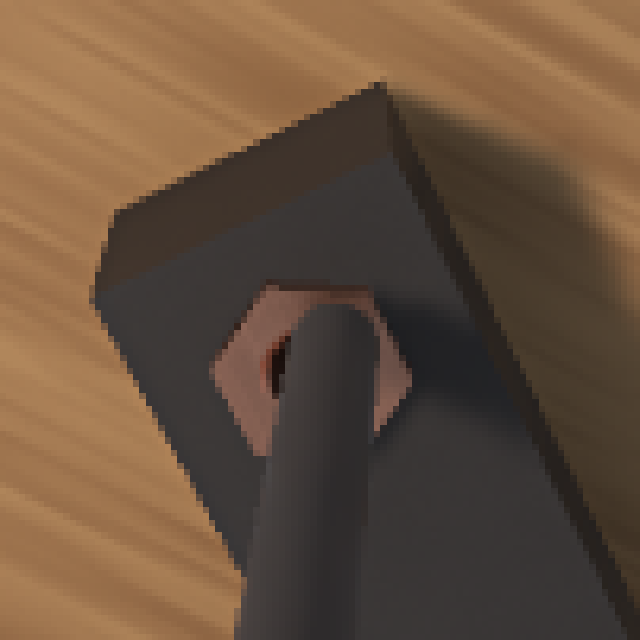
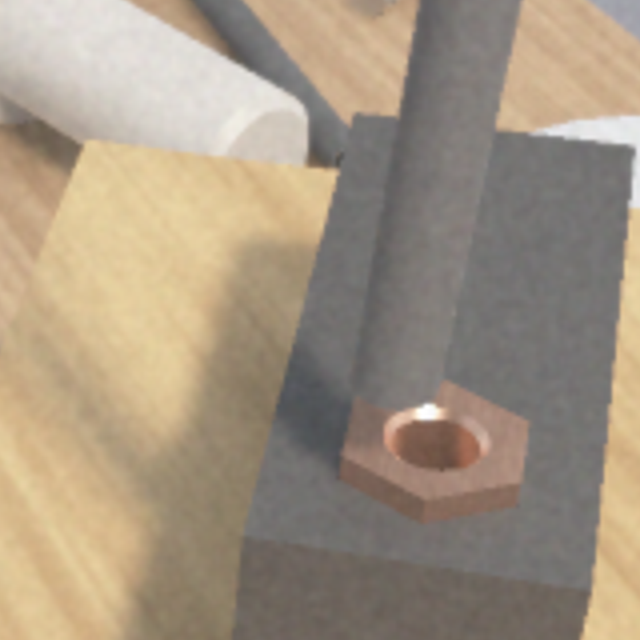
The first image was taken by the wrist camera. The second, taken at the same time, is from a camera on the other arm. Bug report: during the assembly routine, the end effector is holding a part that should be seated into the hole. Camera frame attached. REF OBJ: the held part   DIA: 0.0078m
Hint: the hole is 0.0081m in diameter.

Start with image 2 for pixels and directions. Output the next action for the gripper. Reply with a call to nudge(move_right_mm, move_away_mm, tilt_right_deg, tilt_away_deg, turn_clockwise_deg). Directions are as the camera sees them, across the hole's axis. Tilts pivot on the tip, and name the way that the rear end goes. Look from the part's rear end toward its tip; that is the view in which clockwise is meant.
nudge(4.4, 4.1, -2, 2, 0)
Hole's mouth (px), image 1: (311, 376)
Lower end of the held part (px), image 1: (334, 346)
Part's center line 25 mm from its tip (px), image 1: (321, 444)
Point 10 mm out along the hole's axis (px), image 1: (311, 413)
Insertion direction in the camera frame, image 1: [0.02, -0.40, 0.91]
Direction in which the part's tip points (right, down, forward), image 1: [0.07, -0.40, 0.92]
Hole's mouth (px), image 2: (436, 438)
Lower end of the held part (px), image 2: (394, 383)
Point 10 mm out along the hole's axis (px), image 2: (450, 349)
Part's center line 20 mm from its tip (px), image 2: (431, 194)
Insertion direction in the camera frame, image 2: [0.03, 0.75, 0.66]
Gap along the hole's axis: 8.5 mm
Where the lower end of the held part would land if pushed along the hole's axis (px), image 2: (383, 458)
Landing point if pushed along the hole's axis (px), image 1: (333, 316)
